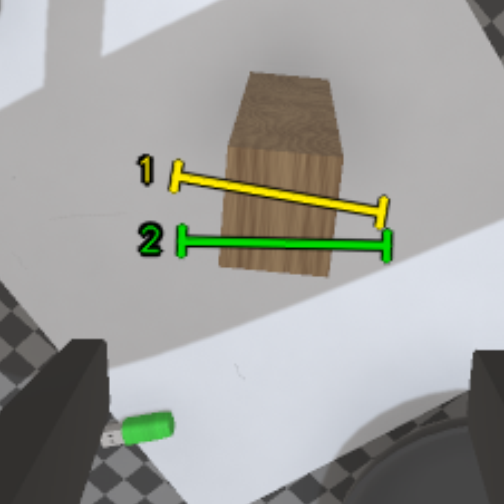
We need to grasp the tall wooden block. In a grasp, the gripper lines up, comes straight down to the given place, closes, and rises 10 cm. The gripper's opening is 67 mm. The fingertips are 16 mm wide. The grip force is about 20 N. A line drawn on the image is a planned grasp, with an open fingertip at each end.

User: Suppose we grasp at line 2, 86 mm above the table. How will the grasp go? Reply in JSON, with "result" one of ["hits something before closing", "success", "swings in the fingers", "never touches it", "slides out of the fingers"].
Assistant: {"result": "success"}
